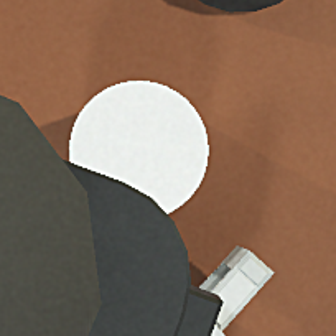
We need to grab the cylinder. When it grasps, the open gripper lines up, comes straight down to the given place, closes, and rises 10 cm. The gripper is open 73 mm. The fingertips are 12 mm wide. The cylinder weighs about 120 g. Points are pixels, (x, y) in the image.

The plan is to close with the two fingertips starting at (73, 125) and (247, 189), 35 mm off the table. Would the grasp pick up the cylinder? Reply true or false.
true
